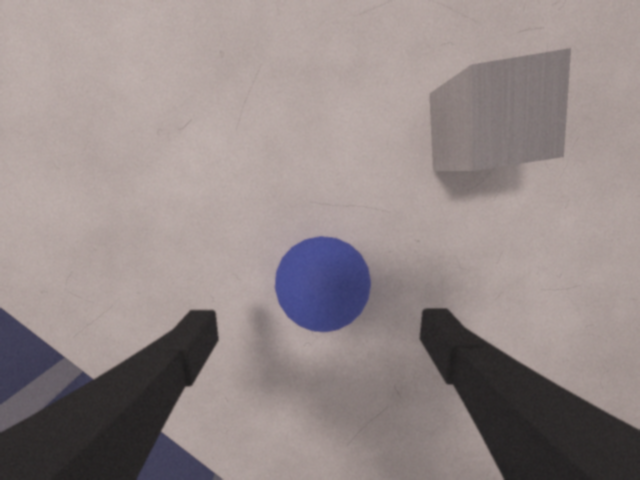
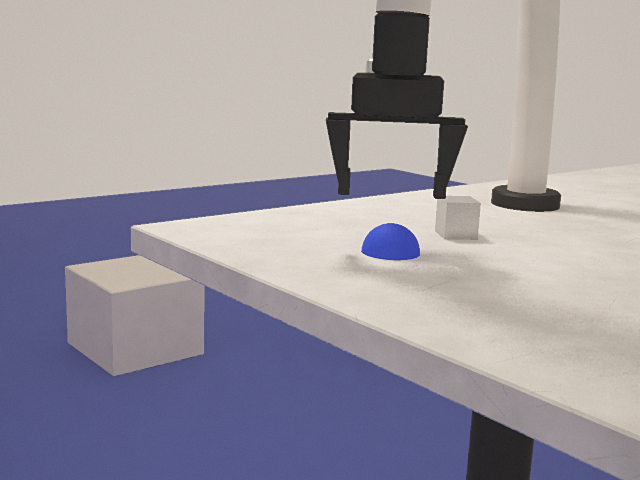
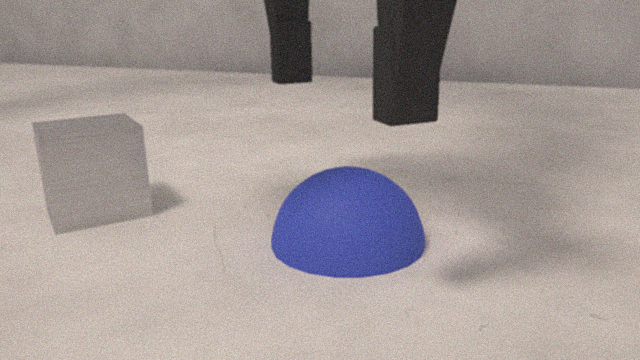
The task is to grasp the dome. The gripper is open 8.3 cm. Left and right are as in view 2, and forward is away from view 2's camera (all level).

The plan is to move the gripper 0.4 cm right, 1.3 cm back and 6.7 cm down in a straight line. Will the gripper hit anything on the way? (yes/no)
yes
